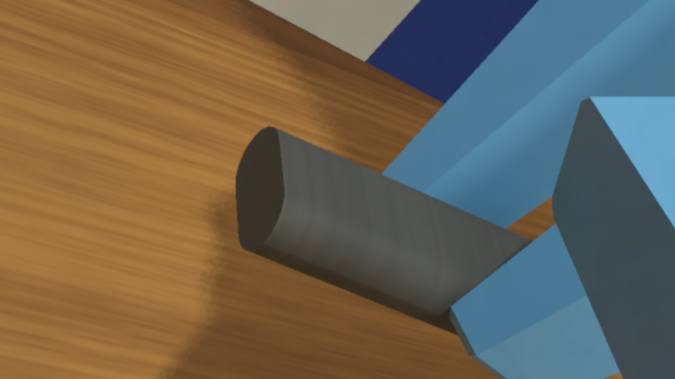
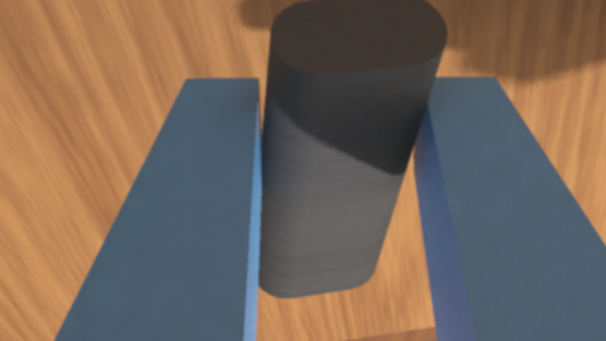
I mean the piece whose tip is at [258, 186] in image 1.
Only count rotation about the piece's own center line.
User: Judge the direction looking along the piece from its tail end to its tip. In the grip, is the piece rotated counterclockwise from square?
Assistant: yes
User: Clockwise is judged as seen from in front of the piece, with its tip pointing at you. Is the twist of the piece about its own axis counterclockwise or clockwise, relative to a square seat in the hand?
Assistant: clockwise
